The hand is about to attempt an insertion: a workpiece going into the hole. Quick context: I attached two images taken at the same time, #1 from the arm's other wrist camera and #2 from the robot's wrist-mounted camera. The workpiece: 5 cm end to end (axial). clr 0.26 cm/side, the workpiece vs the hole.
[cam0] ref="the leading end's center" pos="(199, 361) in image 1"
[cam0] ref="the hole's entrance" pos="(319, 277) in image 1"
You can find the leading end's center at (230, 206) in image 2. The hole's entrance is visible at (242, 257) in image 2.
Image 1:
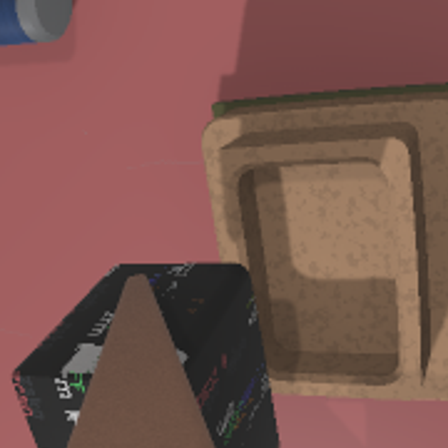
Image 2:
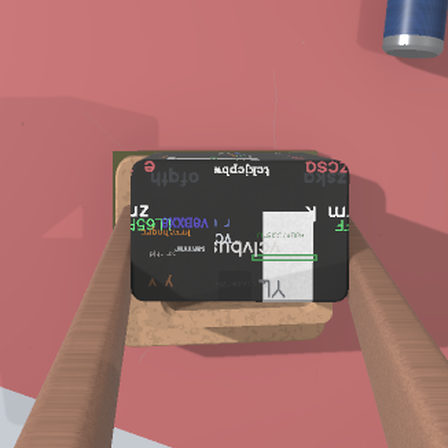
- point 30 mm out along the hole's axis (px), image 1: (290, 321)
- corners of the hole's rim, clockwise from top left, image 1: (231, 171), (385, 163), (399, 380), (260, 374)
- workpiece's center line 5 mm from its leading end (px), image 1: (192, 371)
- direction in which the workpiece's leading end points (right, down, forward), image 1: [0.43, -0.49, 0.76]
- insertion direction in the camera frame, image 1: [0.46, -0.39, 0.80]
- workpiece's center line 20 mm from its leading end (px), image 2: (233, 215)
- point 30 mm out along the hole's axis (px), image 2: (258, 275)
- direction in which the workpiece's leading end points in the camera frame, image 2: [0.00, -0.01, 1.00]
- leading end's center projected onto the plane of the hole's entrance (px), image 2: (216, 196)
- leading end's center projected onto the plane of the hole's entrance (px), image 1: (240, 311)

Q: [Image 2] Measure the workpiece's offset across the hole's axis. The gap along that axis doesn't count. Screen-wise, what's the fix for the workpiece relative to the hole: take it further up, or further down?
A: Take it further down on the screen.

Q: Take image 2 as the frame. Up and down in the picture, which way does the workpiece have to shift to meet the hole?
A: Down

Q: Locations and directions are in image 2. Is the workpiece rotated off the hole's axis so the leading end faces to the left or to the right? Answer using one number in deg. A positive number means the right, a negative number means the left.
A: 7

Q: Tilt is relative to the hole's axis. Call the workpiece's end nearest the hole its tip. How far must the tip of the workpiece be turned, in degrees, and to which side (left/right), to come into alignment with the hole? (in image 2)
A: 7 degrees, left

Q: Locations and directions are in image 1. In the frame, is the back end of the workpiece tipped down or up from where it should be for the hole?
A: down
